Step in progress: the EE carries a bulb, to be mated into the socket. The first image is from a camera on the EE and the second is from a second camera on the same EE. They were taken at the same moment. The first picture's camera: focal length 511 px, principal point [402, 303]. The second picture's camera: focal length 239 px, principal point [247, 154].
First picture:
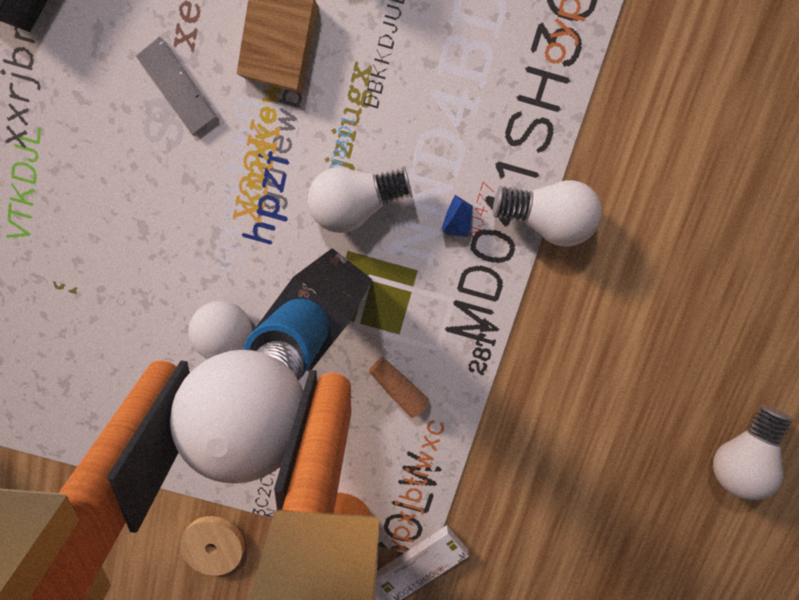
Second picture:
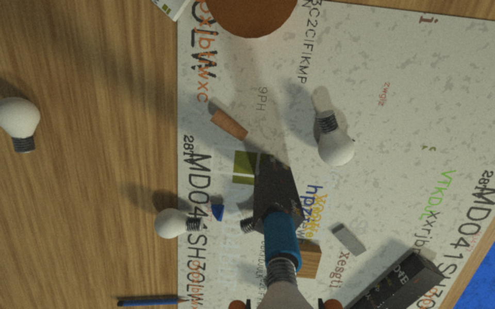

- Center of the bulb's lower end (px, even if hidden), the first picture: [278, 364]
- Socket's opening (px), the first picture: [275, 356]
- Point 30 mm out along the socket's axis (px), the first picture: [245, 392]
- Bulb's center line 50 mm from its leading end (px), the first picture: [223, 439]
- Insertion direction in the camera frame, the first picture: [0.04, -0.23, 0.97]
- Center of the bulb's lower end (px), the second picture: [280, 267]
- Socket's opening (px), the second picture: [283, 264]
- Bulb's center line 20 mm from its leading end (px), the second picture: [283, 299]
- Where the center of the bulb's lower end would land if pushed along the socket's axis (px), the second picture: [280, 262]
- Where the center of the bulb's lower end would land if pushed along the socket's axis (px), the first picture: [281, 360]
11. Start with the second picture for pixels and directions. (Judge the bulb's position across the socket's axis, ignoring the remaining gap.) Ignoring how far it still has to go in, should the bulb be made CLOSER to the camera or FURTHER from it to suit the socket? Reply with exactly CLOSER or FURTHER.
FURTHER
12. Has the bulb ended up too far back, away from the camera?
No
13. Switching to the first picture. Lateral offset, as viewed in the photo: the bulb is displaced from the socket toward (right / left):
Right
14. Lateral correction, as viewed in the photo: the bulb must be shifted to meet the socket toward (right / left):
Left
